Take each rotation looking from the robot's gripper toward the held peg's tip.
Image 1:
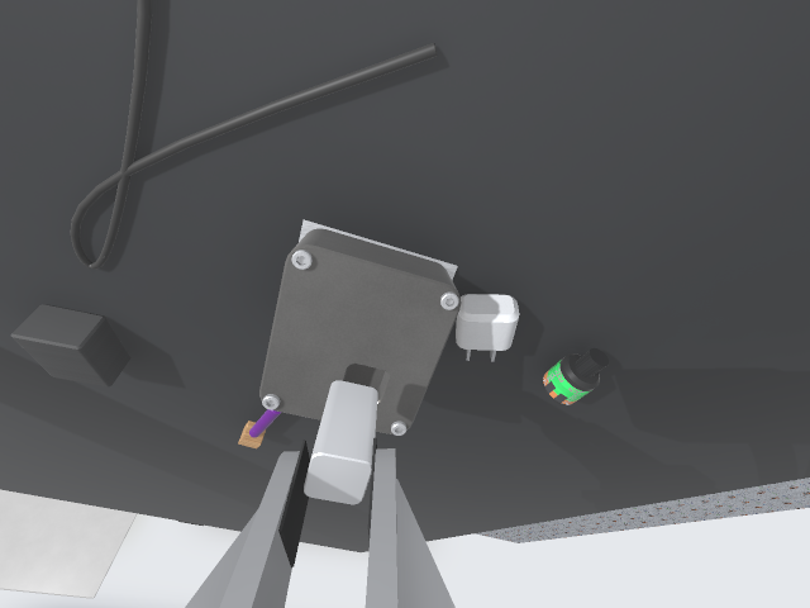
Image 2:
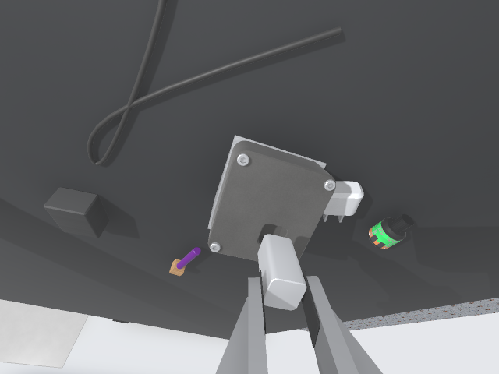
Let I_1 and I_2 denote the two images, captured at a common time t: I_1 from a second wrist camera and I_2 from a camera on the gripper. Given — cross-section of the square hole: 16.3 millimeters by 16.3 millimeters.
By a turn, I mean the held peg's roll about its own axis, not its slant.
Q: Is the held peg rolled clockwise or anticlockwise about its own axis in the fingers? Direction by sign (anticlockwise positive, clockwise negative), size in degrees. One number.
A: -17
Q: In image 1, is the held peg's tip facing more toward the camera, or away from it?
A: Away
